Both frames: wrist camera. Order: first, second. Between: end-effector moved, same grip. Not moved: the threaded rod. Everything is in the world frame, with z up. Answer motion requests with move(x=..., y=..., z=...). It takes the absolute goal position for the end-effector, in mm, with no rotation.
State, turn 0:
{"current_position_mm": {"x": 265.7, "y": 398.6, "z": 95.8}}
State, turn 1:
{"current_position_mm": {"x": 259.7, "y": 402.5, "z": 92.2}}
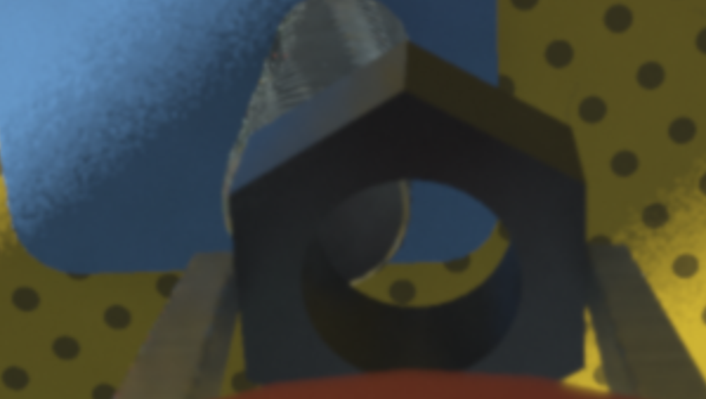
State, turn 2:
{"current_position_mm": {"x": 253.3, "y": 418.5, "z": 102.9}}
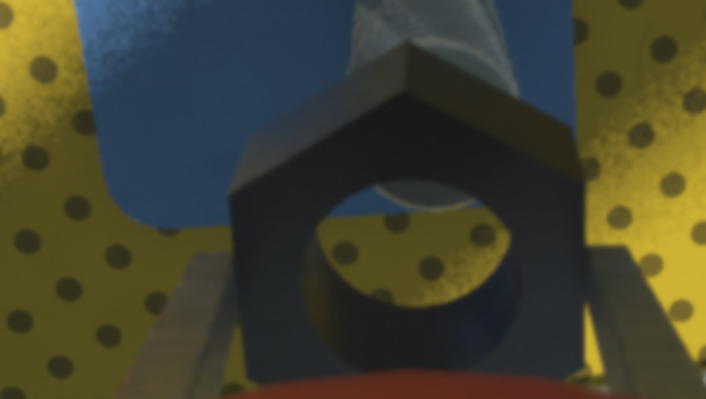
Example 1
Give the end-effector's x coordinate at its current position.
253.3

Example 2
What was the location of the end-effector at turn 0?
{"x": 265.7, "y": 398.6, "z": 95.8}
